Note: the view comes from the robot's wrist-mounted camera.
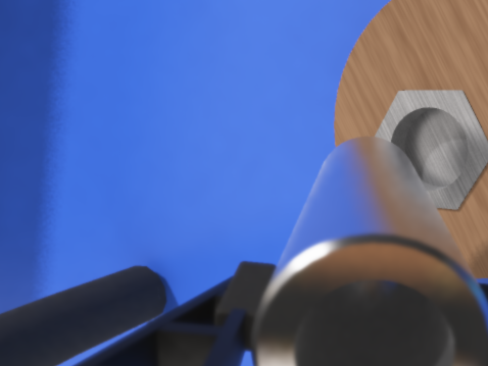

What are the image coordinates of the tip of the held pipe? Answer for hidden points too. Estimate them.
(367, 185)

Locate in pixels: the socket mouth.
(427, 149)

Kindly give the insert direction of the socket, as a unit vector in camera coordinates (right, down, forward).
[0.47, -0.17, 0.87]

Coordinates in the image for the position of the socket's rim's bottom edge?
(435, 190)

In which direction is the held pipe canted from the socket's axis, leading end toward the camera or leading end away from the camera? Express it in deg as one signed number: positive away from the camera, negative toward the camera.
27.4

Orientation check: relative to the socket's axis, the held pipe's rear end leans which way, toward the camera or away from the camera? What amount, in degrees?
toward, 27.4°

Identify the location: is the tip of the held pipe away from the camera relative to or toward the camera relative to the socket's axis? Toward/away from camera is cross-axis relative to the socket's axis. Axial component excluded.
away

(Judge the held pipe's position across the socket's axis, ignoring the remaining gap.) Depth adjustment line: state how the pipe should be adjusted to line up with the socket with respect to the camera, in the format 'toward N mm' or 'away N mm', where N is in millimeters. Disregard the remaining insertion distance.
toward 6.7 mm

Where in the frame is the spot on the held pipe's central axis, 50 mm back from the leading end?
(368, 218)

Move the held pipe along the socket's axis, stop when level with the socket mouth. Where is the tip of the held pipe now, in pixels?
(418, 172)

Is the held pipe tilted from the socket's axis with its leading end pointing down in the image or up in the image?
up

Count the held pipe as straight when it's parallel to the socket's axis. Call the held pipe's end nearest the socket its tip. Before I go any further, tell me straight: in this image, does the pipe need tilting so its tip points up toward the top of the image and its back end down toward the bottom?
No

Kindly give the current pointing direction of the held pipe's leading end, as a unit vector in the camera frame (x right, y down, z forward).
[-0.02, -0.26, 0.97]
